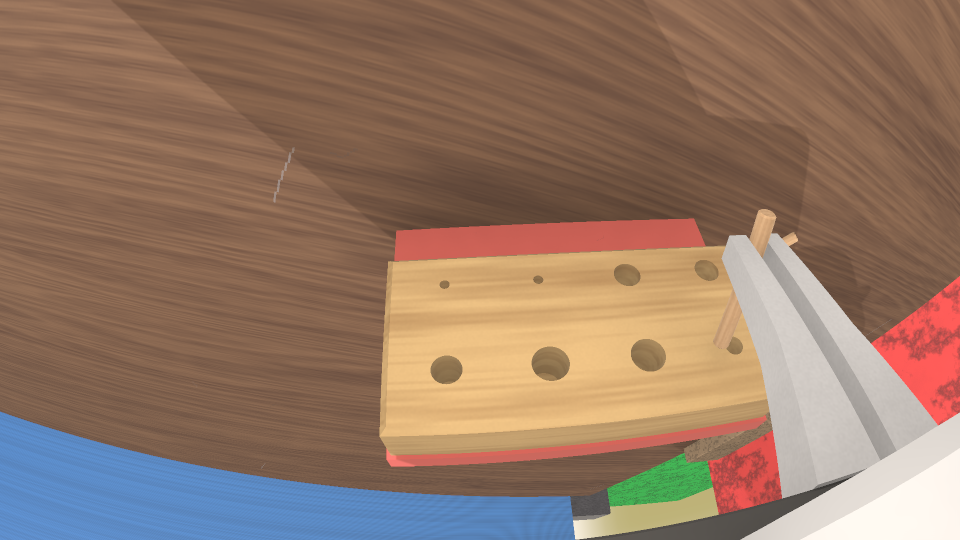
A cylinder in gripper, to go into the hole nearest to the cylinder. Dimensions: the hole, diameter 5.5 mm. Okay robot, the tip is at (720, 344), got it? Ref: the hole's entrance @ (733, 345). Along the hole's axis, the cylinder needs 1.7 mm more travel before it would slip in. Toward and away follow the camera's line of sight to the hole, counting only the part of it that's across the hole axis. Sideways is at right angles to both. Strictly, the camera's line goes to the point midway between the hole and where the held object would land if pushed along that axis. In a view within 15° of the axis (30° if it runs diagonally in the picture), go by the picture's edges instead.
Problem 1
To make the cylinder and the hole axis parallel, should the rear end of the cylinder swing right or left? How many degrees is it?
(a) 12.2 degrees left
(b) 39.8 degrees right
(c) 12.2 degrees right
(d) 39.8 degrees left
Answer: c
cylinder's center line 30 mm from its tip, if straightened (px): (770, 274)

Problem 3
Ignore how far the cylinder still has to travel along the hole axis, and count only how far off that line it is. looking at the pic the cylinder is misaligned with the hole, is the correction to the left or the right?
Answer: to the right

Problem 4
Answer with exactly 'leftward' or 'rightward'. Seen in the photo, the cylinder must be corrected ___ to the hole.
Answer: rightward

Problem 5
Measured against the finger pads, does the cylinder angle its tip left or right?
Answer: left

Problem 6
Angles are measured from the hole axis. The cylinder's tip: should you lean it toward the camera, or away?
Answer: away

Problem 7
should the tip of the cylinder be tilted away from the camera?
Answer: yes
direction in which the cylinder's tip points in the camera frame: [0.00, 0.81, 0.58]
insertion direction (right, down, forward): [0.01, 0.61, 0.79]

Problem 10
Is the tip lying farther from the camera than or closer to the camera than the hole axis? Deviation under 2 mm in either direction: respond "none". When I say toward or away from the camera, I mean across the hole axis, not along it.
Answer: closer

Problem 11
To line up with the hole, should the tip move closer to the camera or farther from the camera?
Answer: farther
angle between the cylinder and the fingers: 96.5 degrees
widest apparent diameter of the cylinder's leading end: 13 px
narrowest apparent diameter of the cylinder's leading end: 8 px
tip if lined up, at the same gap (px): (736, 342)
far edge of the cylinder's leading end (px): (723, 340)
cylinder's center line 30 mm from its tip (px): (756, 246)
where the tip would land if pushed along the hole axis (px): (718, 347)
